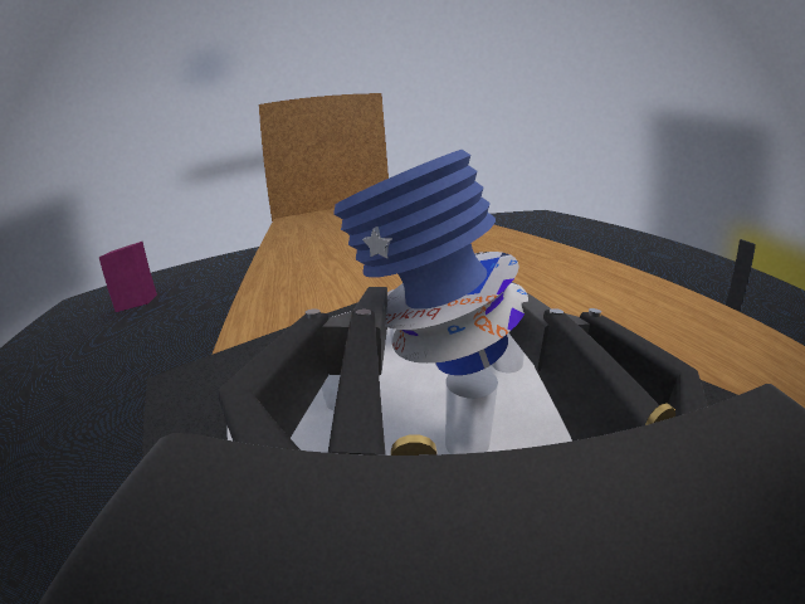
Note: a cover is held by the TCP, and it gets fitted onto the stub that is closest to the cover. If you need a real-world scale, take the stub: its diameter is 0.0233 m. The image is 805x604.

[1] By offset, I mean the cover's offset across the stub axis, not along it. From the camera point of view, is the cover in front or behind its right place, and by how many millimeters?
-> Behind, 2.9 mm
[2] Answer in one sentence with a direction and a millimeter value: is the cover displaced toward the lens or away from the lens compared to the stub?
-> It is displaced 2.9 mm away from the lens.
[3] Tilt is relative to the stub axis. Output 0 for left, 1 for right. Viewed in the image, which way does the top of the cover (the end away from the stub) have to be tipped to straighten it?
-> 1
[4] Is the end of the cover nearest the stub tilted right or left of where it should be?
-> right
